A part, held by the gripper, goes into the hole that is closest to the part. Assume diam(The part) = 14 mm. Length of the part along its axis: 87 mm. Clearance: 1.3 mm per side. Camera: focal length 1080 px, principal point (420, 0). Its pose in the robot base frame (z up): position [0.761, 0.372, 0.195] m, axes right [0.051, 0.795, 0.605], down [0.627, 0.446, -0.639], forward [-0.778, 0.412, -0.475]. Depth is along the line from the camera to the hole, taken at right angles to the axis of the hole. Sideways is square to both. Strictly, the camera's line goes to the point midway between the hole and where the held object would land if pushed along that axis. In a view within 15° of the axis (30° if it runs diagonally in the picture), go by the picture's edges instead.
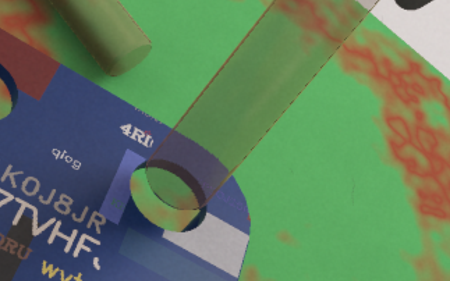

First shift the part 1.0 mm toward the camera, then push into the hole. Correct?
No. That move goes the wrong way. Move the part 1.0 mm away from the camera. Then guide it straight in.
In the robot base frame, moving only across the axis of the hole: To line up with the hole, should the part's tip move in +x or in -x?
-x
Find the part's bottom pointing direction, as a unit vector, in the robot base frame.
[0.04, 0.02, -1.00]
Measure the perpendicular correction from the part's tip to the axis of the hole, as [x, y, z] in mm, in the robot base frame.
[-0.7, 0.9, 0.0]
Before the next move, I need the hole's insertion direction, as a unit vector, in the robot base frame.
[0.00, 0.00, -1.00]
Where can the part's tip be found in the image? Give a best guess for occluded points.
(176, 182)
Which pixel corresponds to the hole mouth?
(169, 195)
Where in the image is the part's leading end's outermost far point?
(191, 166)
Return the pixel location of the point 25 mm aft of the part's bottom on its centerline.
(244, 100)
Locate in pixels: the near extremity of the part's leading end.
(160, 200)
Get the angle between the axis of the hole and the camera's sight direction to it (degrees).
45
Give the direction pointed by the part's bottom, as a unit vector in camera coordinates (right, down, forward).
[-0.59, 0.67, 0.45]
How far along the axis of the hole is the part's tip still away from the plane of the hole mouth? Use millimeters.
4.6 mm
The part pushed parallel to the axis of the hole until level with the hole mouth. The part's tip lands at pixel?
(164, 196)
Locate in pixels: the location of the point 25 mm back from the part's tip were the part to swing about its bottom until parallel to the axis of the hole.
(246, 105)
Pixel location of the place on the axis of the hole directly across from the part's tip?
(181, 181)
